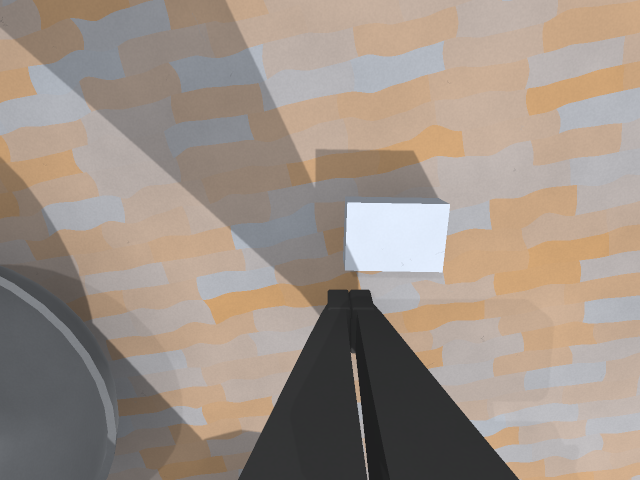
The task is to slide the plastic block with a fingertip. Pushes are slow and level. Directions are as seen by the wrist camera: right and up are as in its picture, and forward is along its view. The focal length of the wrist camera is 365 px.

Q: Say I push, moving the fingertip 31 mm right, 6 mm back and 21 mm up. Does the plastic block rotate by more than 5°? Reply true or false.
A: true
